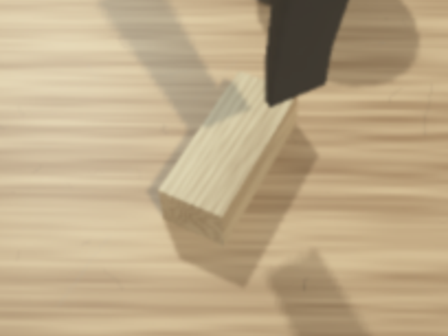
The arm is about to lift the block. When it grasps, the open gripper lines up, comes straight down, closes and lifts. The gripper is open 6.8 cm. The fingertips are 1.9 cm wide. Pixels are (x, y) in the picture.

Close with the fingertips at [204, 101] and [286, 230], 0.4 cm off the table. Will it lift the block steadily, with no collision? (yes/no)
yes
